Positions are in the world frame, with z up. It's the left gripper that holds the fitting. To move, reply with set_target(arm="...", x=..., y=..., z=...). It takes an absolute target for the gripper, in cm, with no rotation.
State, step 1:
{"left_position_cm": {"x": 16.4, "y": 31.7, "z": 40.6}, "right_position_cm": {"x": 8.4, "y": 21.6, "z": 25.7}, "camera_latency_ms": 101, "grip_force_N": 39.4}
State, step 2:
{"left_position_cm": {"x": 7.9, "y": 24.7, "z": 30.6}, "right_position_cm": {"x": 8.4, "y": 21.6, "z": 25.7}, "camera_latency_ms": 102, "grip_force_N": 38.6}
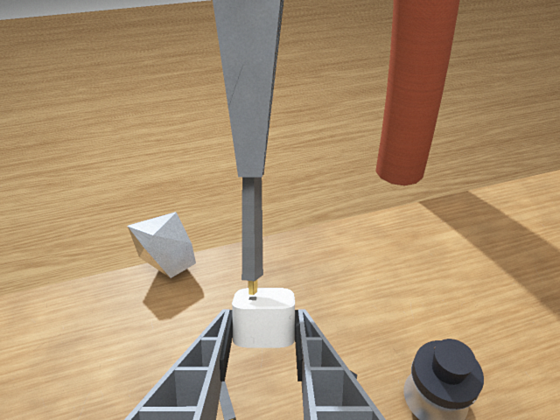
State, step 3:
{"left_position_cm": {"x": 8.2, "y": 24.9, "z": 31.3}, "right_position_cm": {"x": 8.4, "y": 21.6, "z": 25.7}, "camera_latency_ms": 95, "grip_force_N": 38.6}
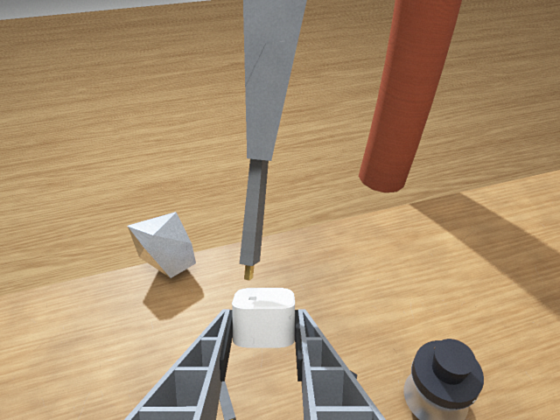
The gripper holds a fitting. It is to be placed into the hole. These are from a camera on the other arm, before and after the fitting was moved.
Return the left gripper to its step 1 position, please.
set_target(arm="left", x=16.4, y=31.7, z=40.6)
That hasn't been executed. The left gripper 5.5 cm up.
set_target(arm="left", x=8.2, y=24.9, z=36.8)
